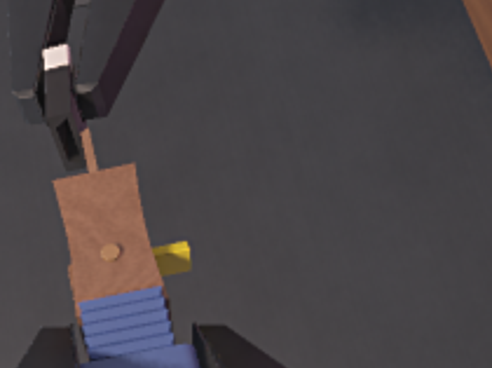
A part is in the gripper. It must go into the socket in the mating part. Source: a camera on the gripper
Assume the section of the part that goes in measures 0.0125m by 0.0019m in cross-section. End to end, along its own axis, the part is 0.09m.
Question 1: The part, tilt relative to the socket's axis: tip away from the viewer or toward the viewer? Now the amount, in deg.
2° toward

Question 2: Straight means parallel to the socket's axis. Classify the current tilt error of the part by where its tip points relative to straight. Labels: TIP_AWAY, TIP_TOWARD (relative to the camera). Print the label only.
TIP_TOWARD

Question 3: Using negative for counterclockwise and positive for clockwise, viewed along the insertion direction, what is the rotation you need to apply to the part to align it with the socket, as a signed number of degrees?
-6°

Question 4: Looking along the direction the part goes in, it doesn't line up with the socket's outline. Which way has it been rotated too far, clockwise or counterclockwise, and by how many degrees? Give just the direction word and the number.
clockwise 6

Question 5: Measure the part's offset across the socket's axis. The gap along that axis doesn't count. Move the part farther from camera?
No

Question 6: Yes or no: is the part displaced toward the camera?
No

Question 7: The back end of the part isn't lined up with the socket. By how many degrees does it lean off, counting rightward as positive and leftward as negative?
+6°

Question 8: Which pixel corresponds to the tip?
(87, 147)

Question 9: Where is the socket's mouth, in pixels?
(68, 143)

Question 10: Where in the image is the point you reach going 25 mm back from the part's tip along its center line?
(106, 233)

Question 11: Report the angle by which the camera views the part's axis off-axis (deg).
47

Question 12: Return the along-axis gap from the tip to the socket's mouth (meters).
0.0005

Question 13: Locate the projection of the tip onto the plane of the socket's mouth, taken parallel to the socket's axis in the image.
(87, 145)

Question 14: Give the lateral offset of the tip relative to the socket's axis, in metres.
0.0044
